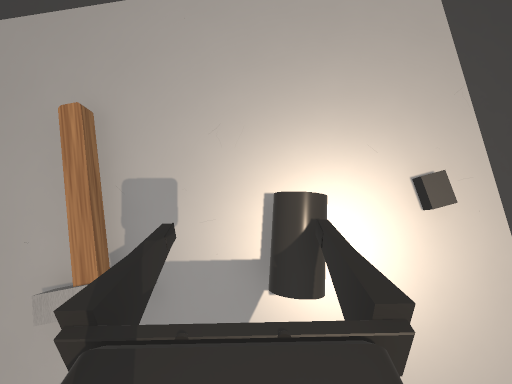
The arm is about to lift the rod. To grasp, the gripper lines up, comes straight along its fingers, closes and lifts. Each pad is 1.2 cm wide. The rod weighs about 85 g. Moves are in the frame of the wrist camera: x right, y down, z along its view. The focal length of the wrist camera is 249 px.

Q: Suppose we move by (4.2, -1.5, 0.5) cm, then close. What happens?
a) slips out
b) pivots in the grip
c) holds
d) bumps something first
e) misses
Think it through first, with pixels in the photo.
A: Open fingertips: (237, 207) and (374, 203)
Their height above the table: 4.1 cm
Way in: clear.
The fingers overlap it by 0.3 cm from their tips.
They meet a corner or a slope.
That's too steep for friction to hold.
Answer: a

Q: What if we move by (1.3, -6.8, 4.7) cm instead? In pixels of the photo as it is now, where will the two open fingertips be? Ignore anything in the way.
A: (207, 143) and (317, 140)

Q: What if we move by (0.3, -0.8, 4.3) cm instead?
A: (195, 213) and (307, 210)
